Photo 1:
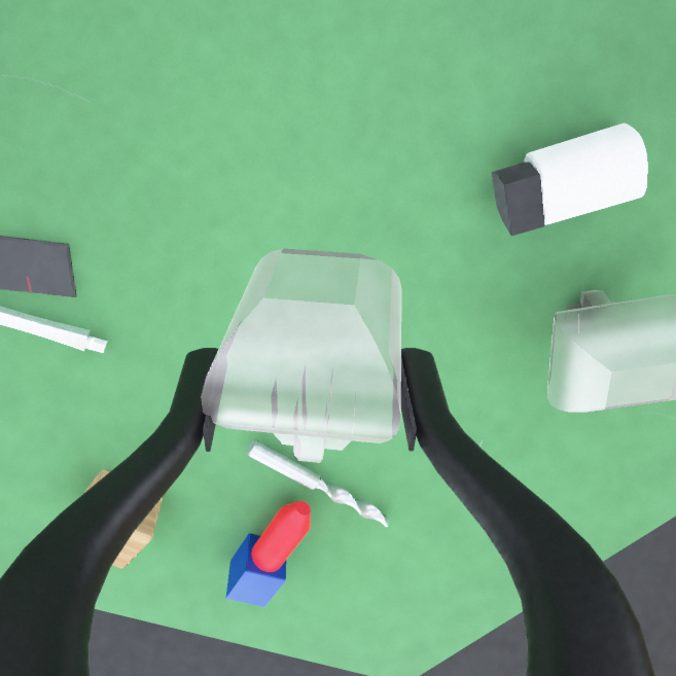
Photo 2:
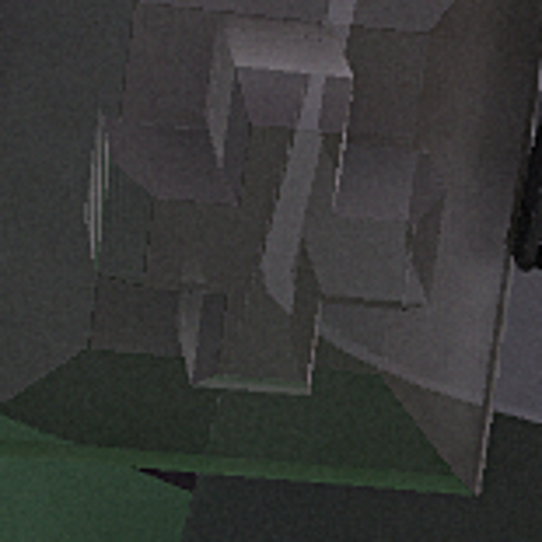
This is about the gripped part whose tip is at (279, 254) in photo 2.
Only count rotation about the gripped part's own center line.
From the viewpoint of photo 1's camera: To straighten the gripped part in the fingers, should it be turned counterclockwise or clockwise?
counterclockwise
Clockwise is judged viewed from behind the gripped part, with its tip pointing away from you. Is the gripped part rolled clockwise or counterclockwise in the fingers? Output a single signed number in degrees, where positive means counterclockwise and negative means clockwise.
-8
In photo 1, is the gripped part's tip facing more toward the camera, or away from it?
away
